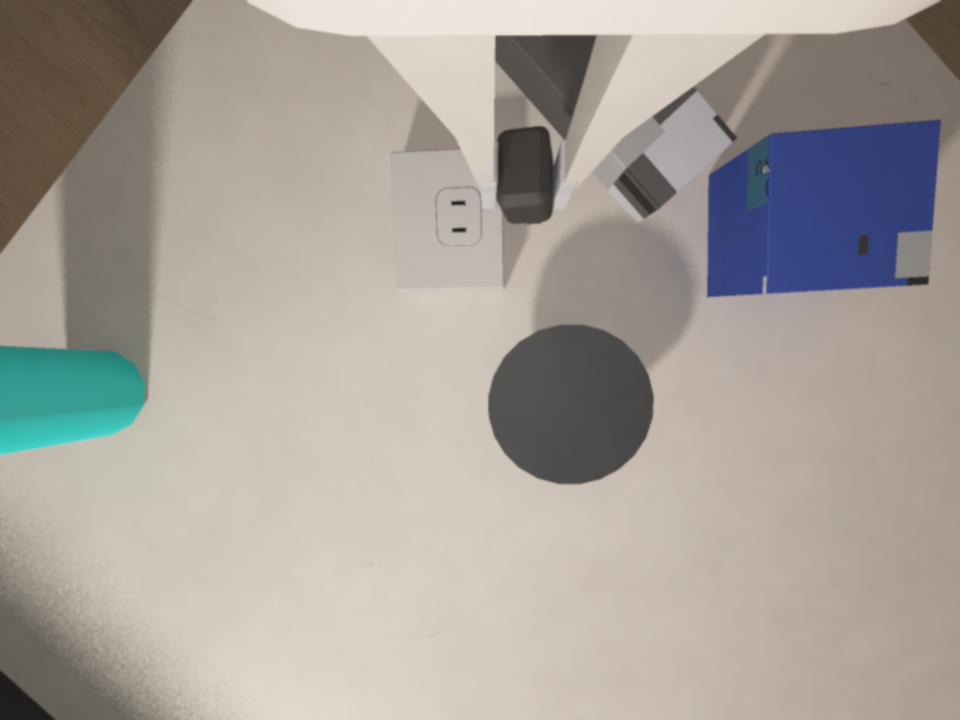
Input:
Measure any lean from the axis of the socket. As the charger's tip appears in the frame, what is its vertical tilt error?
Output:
Tip tilted down
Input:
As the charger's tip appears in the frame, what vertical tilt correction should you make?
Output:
Tip tilted up
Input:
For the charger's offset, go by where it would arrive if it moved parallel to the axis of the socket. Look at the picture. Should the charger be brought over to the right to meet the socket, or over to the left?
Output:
left
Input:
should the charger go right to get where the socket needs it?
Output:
no
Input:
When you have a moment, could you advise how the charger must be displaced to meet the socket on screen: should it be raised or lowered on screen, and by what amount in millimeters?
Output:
Raised, 3.0 mm
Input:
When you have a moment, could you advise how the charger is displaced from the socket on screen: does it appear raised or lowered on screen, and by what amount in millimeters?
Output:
Lowered, 3.0 mm
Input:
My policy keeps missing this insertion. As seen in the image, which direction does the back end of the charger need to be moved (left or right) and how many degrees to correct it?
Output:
Right, 10 degrees
